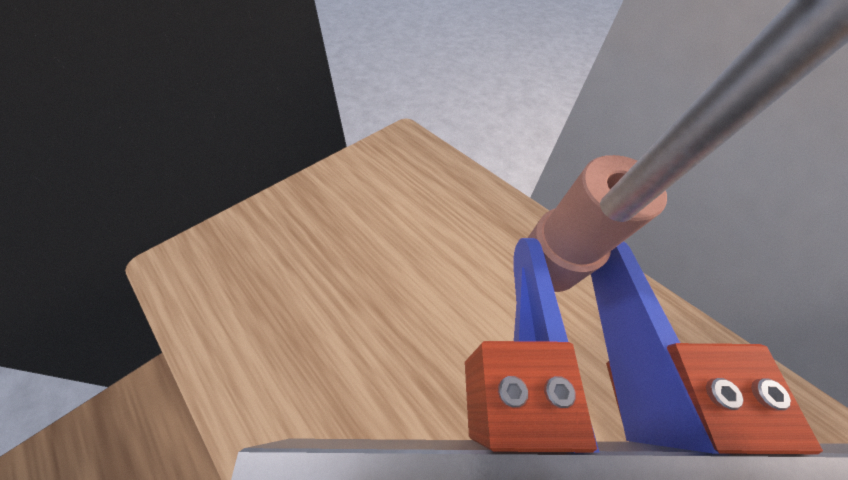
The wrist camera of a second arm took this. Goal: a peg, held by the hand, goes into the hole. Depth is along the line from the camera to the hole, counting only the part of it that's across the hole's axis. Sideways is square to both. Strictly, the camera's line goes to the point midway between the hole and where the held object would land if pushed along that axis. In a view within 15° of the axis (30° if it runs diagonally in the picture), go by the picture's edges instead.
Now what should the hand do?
Shift the peg 1.7 mm up in the image and 8.6 mm farther from the camera. Then guide it straight in.
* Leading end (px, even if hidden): (615, 209)
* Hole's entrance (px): (625, 184)
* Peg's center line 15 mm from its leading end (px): (686, 143)
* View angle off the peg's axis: 45.8°
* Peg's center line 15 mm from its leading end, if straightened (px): (684, 143)
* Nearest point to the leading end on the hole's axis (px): (632, 177)
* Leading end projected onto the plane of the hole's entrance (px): (607, 216)
